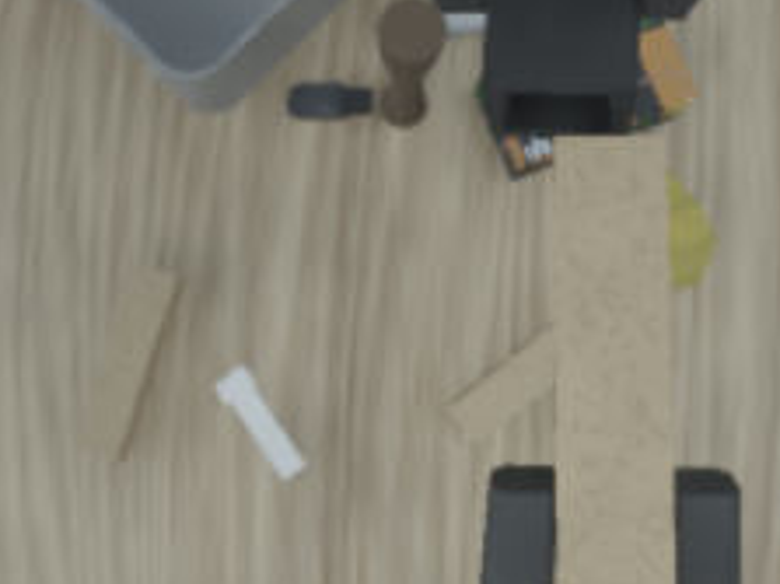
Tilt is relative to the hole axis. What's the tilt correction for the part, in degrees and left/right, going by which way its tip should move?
2° right
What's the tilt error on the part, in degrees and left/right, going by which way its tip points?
2° left
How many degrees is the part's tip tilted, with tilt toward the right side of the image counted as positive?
-2°
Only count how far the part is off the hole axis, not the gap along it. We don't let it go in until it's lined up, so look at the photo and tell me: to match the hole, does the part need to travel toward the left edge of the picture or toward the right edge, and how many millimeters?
Toward the left edge, 9.2 mm
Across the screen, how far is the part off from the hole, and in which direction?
9.2 mm to the right
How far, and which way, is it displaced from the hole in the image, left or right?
9.2 mm right
